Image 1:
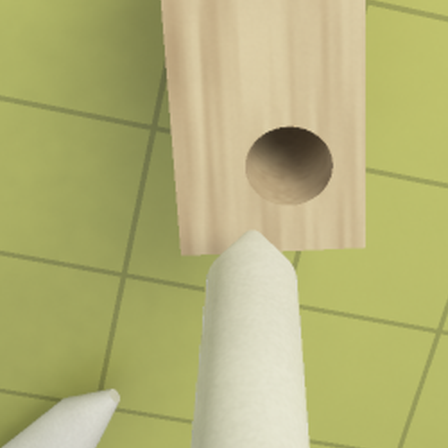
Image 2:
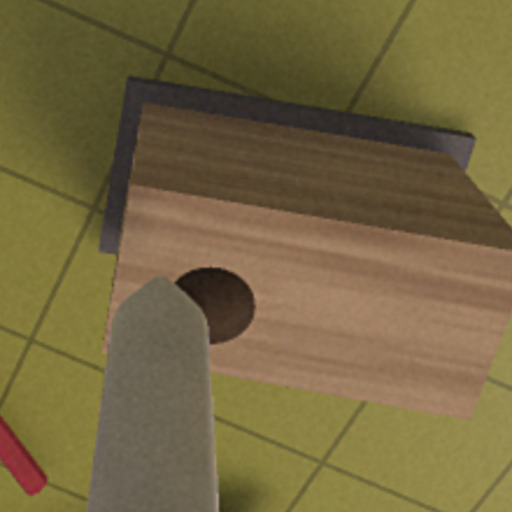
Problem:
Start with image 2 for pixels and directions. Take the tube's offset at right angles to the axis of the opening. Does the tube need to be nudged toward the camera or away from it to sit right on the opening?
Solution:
Away from it

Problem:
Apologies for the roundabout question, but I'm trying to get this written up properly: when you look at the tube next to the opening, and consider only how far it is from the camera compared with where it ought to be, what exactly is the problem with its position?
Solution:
It's too close to the camera

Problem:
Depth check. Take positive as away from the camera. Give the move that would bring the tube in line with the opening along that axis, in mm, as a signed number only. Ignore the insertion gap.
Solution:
+9.0

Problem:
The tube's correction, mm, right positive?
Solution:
8.5 mm
